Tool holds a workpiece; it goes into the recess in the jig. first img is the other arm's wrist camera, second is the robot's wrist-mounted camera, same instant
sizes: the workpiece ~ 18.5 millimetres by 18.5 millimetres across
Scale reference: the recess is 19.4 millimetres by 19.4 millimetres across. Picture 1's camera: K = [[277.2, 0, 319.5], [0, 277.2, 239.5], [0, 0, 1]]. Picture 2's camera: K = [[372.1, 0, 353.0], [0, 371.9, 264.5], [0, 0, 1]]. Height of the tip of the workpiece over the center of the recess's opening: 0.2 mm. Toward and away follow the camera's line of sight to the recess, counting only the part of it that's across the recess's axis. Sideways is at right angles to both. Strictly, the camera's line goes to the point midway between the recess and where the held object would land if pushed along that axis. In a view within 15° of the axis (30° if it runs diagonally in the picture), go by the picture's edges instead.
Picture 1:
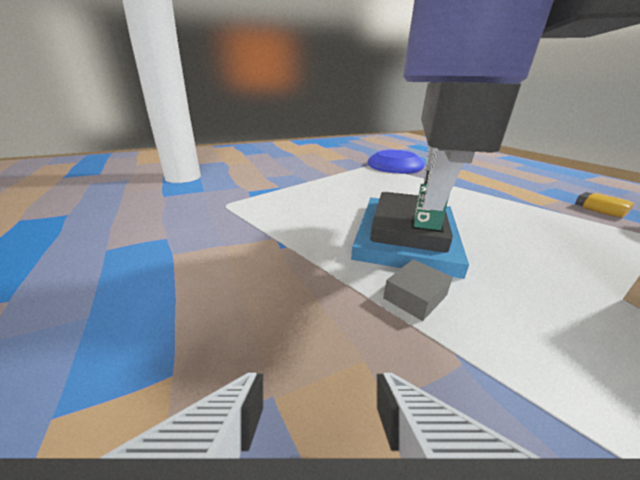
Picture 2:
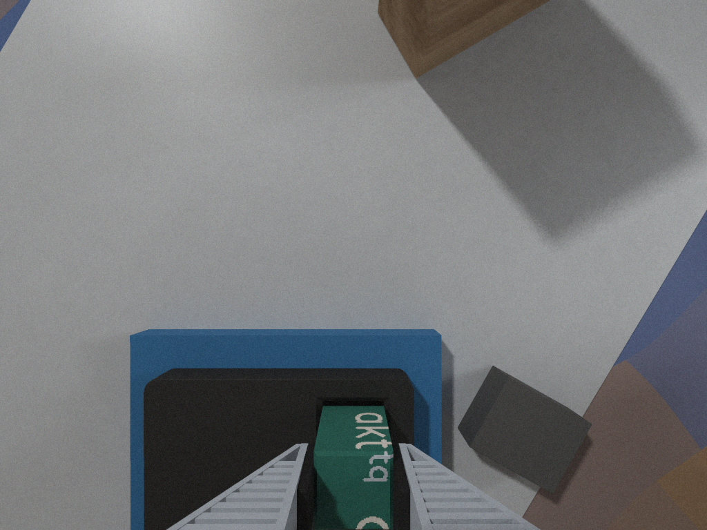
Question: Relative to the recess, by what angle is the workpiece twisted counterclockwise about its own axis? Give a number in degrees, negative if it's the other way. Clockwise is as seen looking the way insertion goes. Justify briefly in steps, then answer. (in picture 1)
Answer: Across its tip, its midline runs from (415, 222) to (438, 225)
Matched to the recess, that would run from (415, 222) to (438, 225)
So it's rolled about 0°
Answer: 0

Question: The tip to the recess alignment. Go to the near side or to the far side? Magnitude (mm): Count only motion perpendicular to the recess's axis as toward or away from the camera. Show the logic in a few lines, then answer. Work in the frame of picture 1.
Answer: Picture 1: tip at (426, 223), recess at (426, 224)
Picture 2: tip at (353, 435), recess at (353, 434)
Let g be the gap along the axis, d the offset away from picture 1's camera, and s the offset to the right in picture 1
s ≈ -0.1 mm
In picture 1 it looks 0.2 mm out along the axis: 0.91 g + 0.41 d = 0.2
In picture 2 it looks 0.1 mm across the axis (right is positive): -0.99 d + 0.13 s = 0.1
Solving: g = 0.3 mm, d = -0.1 mm
Answer: far side, 0.1 mm

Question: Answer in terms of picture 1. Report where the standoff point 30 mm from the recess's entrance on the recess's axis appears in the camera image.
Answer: (435, 185)

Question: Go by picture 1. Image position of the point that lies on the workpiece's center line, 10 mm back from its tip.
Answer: (429, 211)

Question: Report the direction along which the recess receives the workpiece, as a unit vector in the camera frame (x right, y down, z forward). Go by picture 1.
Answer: [-0.02, 0.87, 0.50]

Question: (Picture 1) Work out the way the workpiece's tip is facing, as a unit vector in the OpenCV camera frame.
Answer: [-0.01, 0.87, 0.49]

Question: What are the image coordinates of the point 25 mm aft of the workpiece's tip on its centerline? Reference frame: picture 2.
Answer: (353, 484)

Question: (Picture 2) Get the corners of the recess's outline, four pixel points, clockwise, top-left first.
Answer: (321, 403), (384, 403), (384, 465), (321, 465)

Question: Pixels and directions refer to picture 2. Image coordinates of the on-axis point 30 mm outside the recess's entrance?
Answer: (353, 495)

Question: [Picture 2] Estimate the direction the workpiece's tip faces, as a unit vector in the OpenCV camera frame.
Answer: [0.00, -0.01, 1.00]

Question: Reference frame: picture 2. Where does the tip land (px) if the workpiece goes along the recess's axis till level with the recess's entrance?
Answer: (353, 434)

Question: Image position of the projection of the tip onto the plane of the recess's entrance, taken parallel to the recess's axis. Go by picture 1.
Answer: (426, 224)
